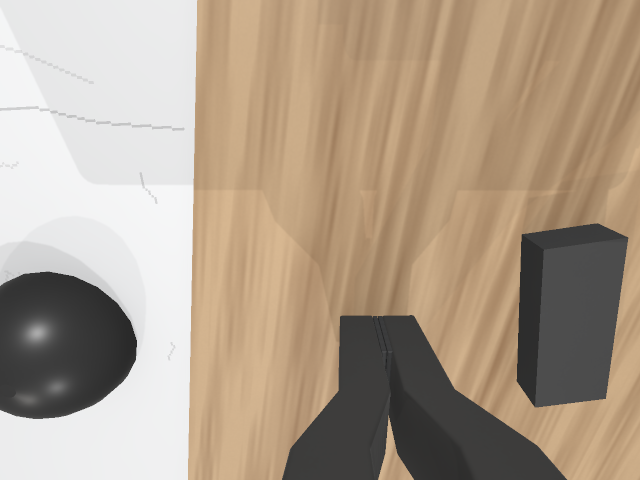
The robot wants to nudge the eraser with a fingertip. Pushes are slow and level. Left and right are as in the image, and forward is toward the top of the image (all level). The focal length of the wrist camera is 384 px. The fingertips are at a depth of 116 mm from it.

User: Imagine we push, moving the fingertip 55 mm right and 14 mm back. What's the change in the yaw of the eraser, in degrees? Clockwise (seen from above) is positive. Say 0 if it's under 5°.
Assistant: -33
